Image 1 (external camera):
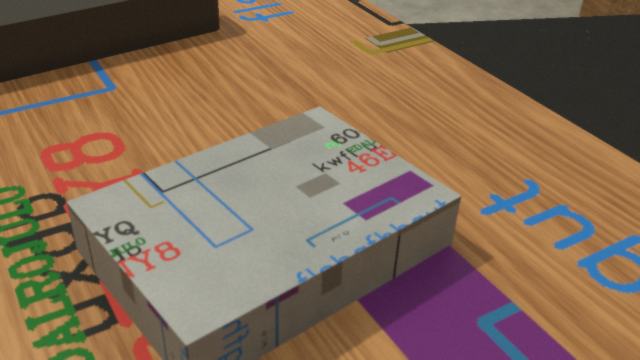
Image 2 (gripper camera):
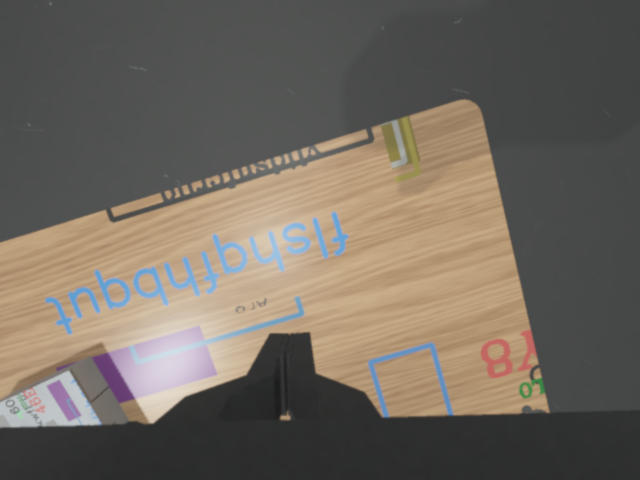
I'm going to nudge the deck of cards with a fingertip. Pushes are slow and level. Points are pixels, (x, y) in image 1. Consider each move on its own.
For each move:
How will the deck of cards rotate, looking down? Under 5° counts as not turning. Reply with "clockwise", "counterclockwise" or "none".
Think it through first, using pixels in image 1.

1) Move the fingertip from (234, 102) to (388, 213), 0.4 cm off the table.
Center of mass: (268, 223)
Looking along the push, its line passes 3.5 cm left of the center of mass.
Pushing on the left turns it clockwise.
Answer: clockwise

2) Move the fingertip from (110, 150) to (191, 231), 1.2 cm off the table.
Center of mass: (268, 223)
Looking along the push, its line passes 2.0 cm right of the center of mass.
Pushing on the right turns it counterclockwise.
Answer: counterclockwise

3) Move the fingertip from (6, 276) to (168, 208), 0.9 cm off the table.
Center of mass: (268, 223)
Looking along the push, its line passes 2.2 cm left of the center of mass.
Pushing on the left turns it clockwise.
Answer: clockwise
